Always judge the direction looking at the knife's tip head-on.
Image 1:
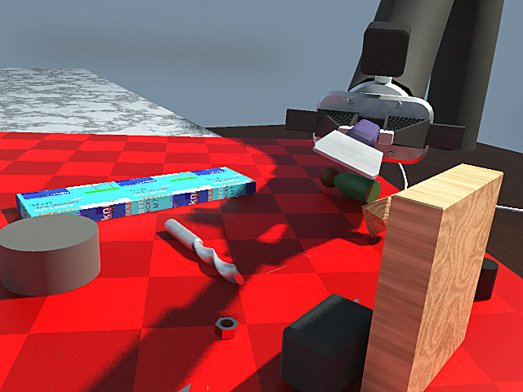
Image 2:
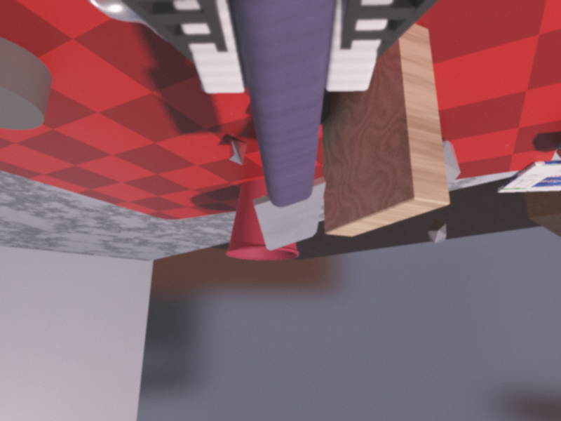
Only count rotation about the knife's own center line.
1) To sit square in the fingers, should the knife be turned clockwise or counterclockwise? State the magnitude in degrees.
Counterclockwise, 19 degrees
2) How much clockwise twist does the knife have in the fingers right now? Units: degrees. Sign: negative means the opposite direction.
19
